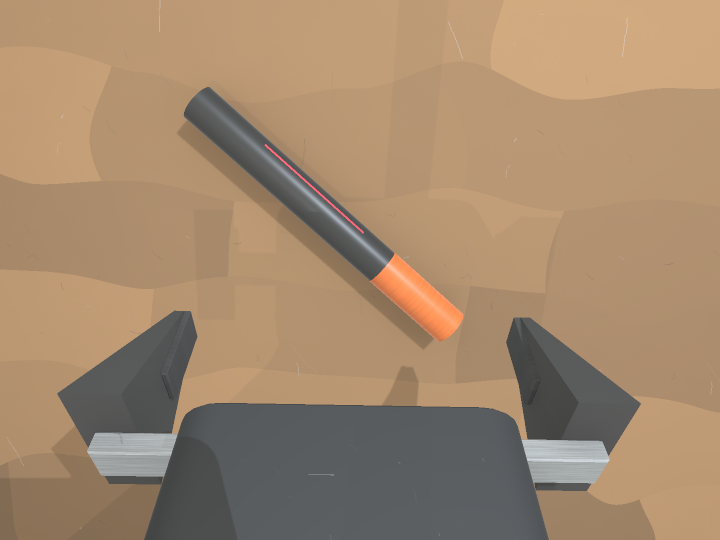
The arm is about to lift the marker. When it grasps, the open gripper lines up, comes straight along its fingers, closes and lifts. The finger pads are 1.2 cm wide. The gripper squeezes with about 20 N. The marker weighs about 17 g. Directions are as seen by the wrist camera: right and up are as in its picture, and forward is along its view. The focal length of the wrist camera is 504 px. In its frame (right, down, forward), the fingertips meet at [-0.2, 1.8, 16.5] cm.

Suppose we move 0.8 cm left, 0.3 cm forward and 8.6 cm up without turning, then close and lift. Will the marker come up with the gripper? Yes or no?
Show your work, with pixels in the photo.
Open fingertips: [174, 62] and [482, 70]
Their height above the table: 4.2 cm
Way in: clear.
Between the pads: nothing. They close 4.7 cm to the side of it.
Answer: No
